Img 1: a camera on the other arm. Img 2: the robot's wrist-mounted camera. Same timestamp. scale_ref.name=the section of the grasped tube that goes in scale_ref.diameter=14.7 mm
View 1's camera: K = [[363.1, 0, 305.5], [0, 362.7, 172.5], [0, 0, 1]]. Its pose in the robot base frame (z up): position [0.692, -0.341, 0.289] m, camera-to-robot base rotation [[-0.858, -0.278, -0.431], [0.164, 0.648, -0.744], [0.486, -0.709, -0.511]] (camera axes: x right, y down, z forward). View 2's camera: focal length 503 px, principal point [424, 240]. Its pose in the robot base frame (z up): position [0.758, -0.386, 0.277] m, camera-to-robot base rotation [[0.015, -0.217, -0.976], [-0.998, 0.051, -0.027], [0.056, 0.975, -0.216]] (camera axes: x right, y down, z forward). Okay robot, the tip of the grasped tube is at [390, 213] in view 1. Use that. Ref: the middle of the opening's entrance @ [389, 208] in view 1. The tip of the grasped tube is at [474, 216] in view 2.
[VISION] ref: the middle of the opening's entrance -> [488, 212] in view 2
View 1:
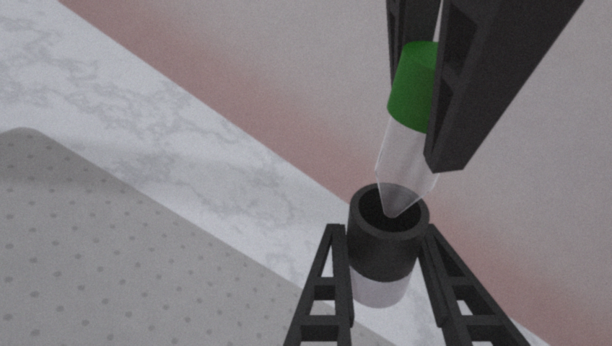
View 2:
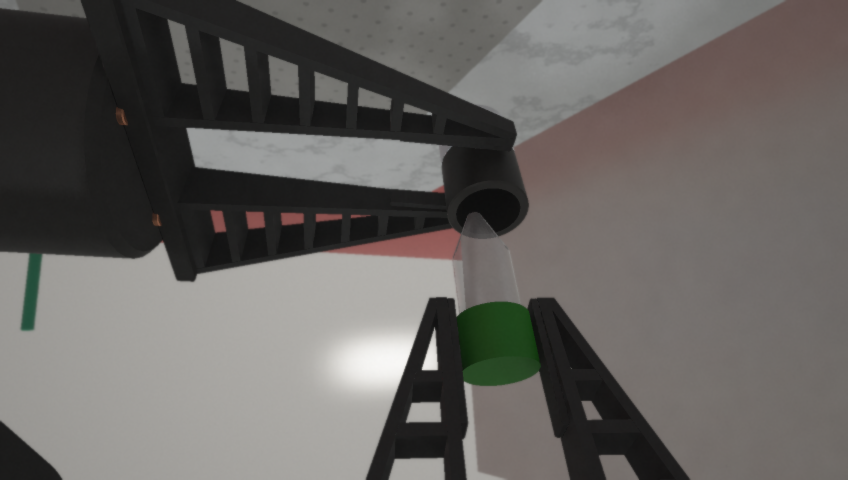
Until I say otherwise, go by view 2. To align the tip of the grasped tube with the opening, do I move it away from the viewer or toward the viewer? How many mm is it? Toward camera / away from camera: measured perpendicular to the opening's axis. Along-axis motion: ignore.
away, 3 mm
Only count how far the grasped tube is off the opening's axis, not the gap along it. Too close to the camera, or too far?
Too close.
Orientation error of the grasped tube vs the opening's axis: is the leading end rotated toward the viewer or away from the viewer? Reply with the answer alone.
toward
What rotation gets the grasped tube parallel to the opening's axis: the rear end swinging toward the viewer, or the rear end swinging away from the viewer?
toward
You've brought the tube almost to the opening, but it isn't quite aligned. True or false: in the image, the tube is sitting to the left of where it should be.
True
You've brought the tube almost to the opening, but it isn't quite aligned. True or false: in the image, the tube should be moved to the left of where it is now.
False
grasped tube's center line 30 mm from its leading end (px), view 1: [426, 116]
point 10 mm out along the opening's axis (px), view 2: [493, 239]
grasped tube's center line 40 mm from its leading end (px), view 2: [498, 358]
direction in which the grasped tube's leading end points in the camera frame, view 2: [-0.08, -0.81, 0.57]
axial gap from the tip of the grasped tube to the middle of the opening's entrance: 3 mm
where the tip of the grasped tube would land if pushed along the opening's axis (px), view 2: [472, 208]
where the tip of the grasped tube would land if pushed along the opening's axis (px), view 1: [388, 220]
